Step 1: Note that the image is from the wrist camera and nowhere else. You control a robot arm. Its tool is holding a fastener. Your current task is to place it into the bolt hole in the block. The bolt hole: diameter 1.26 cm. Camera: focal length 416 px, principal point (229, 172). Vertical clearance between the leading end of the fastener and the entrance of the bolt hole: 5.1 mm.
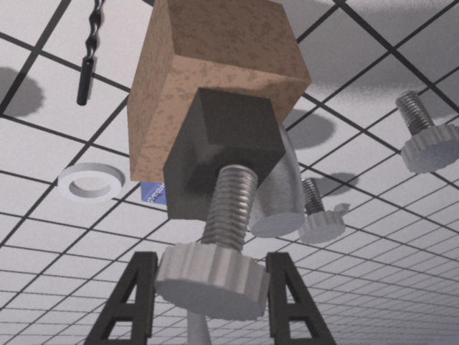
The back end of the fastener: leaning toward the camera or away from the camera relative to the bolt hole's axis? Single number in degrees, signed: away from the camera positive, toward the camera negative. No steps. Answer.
-5
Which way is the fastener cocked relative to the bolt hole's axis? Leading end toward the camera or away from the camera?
Away
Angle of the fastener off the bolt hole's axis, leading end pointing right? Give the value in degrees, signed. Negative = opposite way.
+22
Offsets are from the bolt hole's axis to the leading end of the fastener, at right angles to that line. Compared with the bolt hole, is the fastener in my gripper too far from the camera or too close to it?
It's too close to the camera.
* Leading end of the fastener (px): (238, 175)
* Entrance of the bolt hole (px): (234, 170)
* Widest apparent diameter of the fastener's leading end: 38 px
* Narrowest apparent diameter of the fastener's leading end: 21 px
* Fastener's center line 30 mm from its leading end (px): (215, 269)
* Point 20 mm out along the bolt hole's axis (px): (246, 227)
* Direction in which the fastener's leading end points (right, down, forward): [0.21, -0.81, 0.55]
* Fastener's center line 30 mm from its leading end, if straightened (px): (259, 271)
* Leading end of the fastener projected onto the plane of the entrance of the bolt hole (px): (235, 161)
